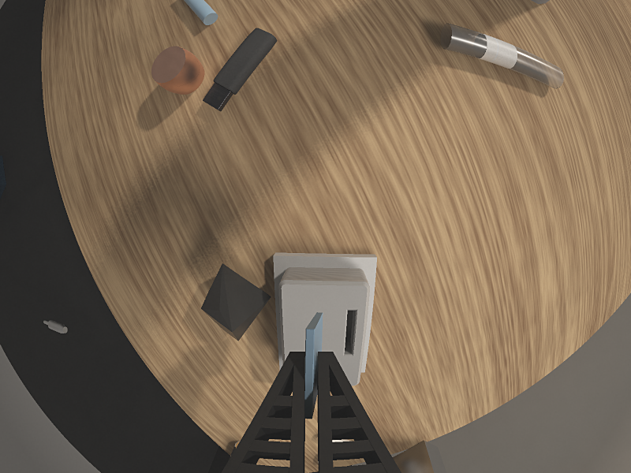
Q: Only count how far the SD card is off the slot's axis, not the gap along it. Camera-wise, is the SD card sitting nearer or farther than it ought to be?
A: nearer

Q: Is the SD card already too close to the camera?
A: Yes

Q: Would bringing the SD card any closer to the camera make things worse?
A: Yes

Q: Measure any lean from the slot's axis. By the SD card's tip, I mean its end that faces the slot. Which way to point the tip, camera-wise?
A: Toward the camera.

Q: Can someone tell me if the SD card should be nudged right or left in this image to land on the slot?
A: It should be nudged right.

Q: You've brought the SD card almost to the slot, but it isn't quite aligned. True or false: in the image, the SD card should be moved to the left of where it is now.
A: False
